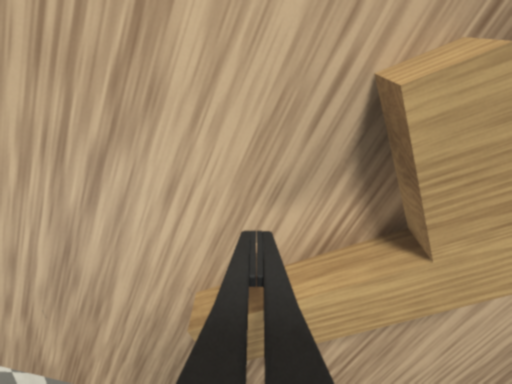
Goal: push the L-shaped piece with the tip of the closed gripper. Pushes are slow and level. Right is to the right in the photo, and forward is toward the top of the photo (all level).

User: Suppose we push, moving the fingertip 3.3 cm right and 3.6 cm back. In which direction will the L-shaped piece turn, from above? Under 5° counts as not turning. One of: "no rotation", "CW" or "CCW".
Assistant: CCW

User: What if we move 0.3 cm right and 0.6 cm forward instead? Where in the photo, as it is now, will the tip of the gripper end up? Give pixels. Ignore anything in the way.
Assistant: (265, 221)

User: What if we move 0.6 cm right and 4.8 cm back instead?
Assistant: (269, 325)
